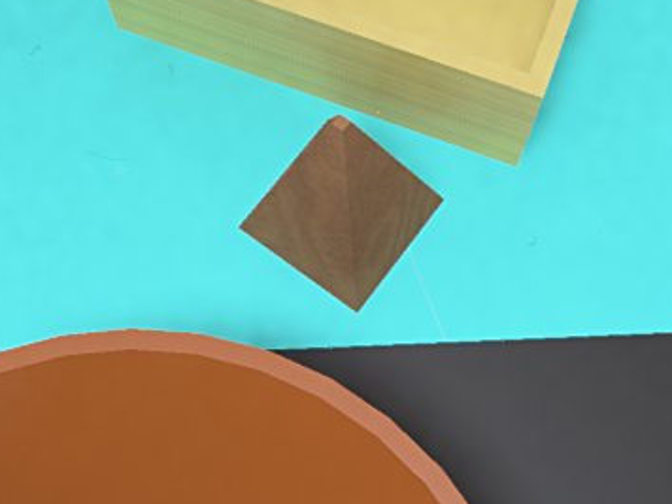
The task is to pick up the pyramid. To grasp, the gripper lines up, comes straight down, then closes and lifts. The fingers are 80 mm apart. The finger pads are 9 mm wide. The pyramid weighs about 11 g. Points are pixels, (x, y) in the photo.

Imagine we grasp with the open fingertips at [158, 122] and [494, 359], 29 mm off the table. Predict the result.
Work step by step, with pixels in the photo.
Way in: clear.
Between the pads: nothing. They close 4 mm to the side of it.
Answer: The fingers miss it, and close on air.
